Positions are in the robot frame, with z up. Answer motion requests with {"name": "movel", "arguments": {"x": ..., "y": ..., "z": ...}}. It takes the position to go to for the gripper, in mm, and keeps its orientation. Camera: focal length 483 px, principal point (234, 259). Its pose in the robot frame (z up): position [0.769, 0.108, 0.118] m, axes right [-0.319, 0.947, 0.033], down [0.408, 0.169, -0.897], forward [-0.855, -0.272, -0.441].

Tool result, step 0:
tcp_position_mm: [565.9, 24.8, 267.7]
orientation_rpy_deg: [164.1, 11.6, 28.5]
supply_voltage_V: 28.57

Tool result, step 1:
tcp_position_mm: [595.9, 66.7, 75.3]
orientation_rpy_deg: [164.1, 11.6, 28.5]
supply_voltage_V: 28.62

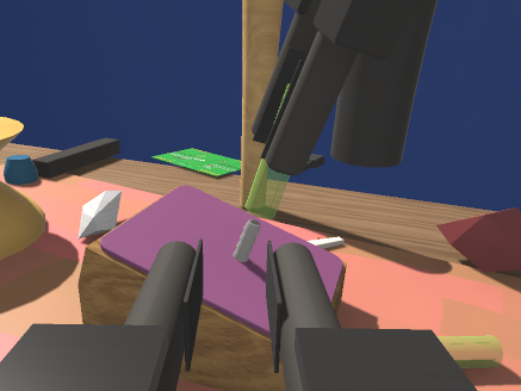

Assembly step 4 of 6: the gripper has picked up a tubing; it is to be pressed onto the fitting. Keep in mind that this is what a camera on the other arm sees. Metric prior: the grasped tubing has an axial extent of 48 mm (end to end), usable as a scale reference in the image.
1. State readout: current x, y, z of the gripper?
[595.9, 66.7, 75.3]
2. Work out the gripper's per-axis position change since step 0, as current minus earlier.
[30.0, 41.9, -192.4]
